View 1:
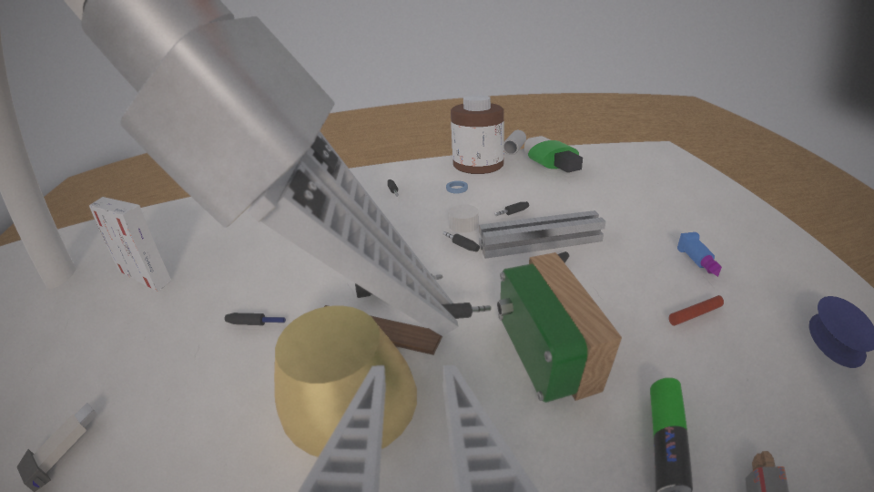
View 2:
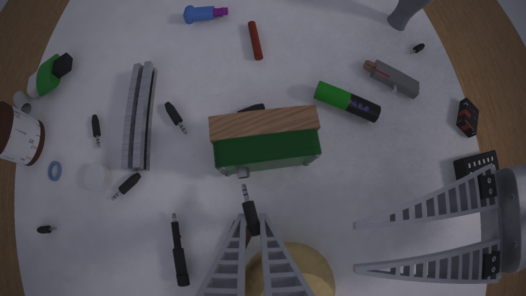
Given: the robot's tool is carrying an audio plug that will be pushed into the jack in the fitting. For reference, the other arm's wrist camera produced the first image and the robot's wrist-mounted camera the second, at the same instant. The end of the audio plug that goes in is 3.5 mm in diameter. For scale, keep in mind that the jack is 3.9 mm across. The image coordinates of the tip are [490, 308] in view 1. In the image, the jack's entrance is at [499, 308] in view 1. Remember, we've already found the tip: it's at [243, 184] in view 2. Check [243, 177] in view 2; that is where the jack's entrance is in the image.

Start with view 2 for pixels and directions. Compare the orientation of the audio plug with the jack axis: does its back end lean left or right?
right

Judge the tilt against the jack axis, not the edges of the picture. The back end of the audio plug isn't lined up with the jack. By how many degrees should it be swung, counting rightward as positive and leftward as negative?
-6.3°

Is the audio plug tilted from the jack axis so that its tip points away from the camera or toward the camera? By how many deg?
14.7 degrees away

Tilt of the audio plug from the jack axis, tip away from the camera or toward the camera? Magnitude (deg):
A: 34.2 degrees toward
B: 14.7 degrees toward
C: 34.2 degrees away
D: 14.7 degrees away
D
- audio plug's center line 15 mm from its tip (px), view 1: [467, 310]
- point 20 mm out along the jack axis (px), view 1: [466, 315]
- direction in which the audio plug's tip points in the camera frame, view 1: [0.93, -0.02, 0.38]
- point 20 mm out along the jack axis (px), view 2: [247, 204]
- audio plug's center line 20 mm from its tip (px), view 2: [249, 210]
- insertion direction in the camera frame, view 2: [-0.14, -0.96, 0.23]
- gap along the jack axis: 5 mm
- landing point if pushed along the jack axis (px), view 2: [242, 177]
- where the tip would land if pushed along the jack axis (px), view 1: [499, 306]

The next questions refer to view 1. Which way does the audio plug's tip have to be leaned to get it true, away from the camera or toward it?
Toward

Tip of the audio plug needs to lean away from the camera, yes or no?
No
